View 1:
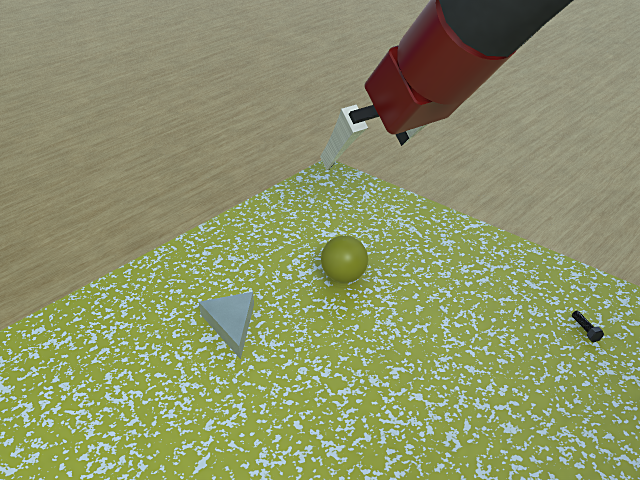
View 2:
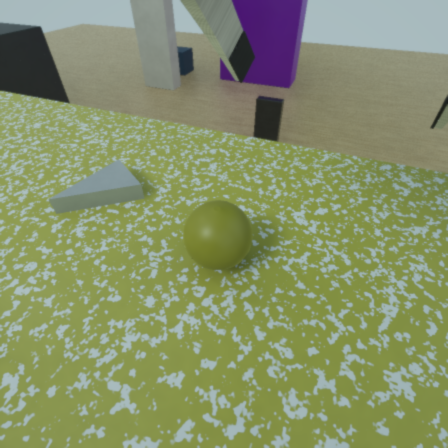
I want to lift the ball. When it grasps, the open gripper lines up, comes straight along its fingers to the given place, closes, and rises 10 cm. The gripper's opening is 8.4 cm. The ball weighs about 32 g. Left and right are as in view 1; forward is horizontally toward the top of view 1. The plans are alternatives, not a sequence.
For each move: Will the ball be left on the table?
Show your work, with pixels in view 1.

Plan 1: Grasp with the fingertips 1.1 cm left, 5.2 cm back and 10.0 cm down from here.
Open fingertips: (316, 281) and (387, 253)
Their height above the table: 1.7 cm
Way in: clear.
The fingers overlap it by 2.2 cm from their tips.
Width at the pads: 4.4 cm
Once gripped, the pads press on it about 10° from head-on.
Weight: about 32 g
Center of mass: (344, 259)
The pads can hold that.
Answer: No

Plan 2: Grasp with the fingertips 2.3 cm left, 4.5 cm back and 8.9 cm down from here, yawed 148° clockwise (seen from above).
Open fingertips: (322, 278) and (357, 232)
Their height above the table: 2.8 cm
Way in: clear.
The fingers overlap it by 1.8 cm from their tips.
Width at the pads: 4.3 cm
Once gripped, the pads press on it about 15° from head-on.
Weight: about 32 g
Center of mass: (344, 259)
The pads can hold that.
Answer: No
